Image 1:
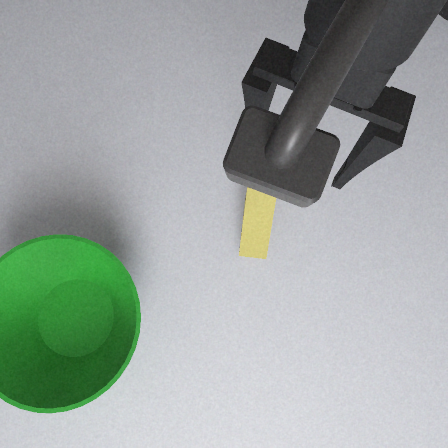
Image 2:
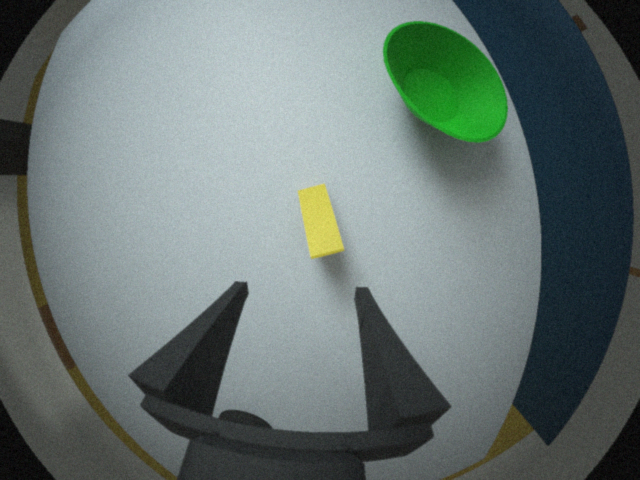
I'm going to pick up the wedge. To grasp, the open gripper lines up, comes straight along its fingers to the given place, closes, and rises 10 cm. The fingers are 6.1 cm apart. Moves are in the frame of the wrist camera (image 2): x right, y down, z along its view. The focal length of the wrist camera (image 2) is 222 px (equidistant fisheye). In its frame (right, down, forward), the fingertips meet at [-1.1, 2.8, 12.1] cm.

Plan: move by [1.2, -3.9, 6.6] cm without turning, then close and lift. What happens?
It's held firmly, and lifts cleanly.

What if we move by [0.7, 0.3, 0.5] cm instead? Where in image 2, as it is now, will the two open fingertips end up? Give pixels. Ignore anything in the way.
[261, 291] and [364, 295]

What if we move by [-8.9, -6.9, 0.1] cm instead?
[142, 183] and [208, 176]
